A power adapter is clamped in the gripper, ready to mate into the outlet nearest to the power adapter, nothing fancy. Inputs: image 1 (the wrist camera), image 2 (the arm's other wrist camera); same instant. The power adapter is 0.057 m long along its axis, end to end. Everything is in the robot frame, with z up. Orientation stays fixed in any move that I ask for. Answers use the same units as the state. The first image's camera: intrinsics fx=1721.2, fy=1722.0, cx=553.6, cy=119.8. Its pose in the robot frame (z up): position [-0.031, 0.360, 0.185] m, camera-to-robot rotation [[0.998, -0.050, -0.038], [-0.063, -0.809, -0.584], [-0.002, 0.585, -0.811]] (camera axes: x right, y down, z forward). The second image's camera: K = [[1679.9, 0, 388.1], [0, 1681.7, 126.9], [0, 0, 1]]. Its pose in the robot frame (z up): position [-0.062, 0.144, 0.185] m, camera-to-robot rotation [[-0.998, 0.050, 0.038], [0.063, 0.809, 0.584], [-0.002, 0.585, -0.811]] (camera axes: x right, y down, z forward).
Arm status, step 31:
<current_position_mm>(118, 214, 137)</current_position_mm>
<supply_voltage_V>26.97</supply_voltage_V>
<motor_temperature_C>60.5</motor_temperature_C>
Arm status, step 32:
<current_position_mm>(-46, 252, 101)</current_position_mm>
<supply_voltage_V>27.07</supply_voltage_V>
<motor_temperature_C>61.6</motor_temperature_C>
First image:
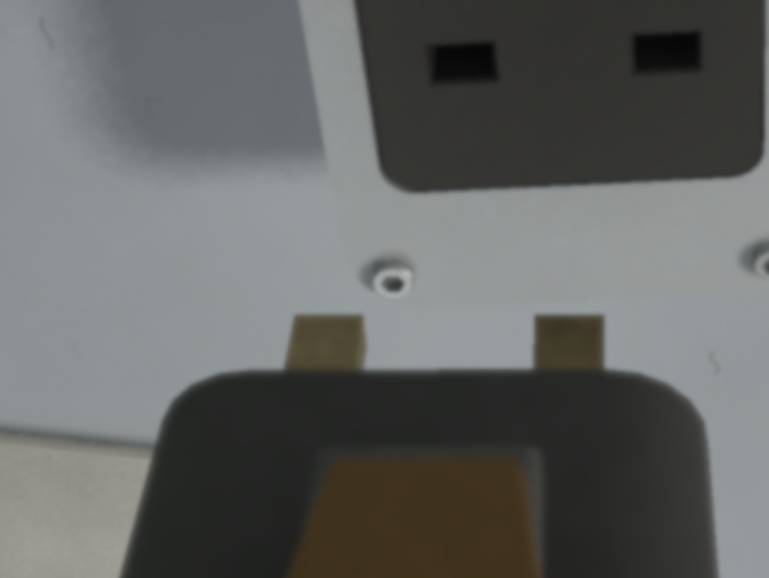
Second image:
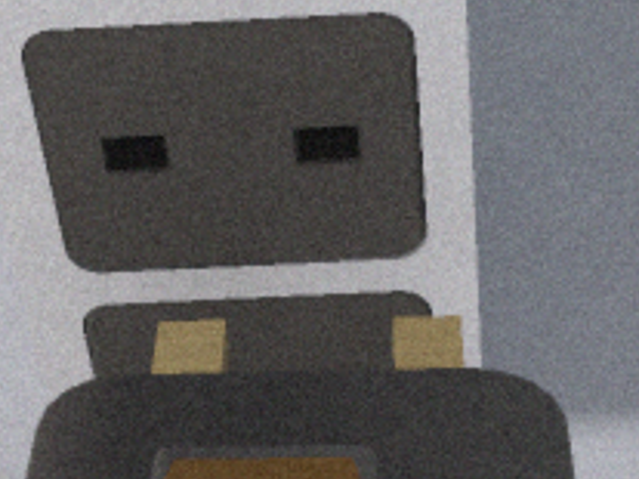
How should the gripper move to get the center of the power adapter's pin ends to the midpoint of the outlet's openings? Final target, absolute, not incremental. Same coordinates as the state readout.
(-35, 257, 65)

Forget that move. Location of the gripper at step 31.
(118, 214, 137)

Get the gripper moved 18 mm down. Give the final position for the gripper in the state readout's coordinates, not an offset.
(-46, 252, 83)
